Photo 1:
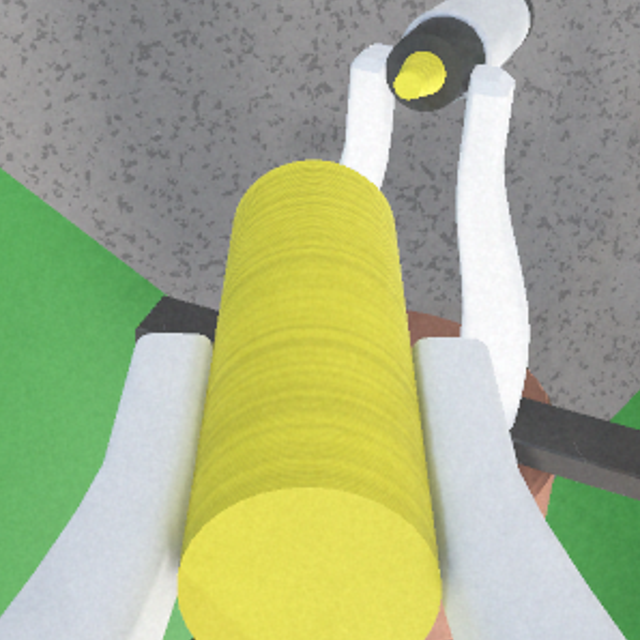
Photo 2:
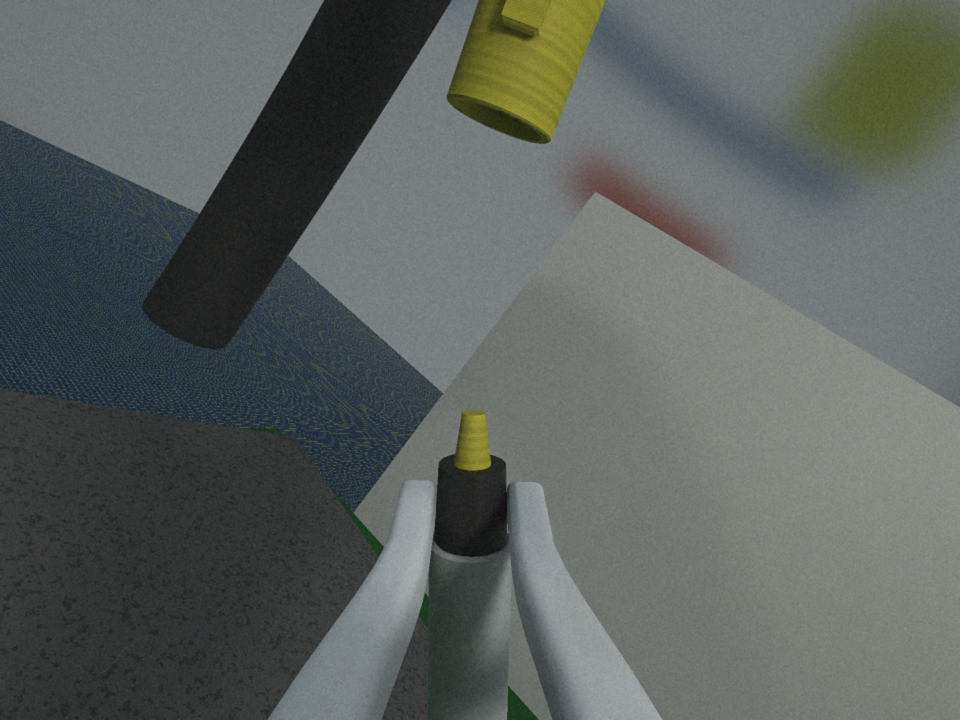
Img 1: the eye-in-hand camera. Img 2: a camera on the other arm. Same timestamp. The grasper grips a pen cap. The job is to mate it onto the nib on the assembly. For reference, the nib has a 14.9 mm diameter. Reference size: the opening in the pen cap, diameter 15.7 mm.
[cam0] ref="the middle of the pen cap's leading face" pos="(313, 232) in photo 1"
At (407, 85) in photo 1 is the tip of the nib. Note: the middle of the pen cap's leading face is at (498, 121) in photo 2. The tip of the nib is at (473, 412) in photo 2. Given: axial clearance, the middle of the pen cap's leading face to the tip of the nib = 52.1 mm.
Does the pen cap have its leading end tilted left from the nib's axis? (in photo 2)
yes

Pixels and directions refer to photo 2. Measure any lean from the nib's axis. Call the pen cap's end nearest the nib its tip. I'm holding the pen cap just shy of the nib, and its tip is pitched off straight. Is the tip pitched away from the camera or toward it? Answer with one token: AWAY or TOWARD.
AWAY

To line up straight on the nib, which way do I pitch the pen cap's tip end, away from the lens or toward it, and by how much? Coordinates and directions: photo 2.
Toward the lens, 6°

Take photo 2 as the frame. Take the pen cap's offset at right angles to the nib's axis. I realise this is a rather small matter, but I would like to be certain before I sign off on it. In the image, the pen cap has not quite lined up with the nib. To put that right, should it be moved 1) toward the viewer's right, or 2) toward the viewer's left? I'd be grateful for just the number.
2

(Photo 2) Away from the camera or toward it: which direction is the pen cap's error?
Toward the camera.

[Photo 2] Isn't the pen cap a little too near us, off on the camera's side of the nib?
Yes
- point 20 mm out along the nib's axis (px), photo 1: (372, 114)
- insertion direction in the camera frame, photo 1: [0.34, -0.21, 0.92]
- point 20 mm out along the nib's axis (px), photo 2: (475, 310)
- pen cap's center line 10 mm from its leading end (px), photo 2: (520, 59)
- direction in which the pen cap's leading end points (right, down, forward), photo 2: [-0.36, 0.90, 0.24]
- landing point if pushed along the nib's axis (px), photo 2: (490, 421)
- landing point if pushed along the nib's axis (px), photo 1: (421, 126)

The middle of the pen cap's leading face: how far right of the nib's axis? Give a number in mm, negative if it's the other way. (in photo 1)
2.4

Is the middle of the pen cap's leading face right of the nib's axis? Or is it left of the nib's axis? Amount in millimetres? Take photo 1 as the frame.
2.4 mm right
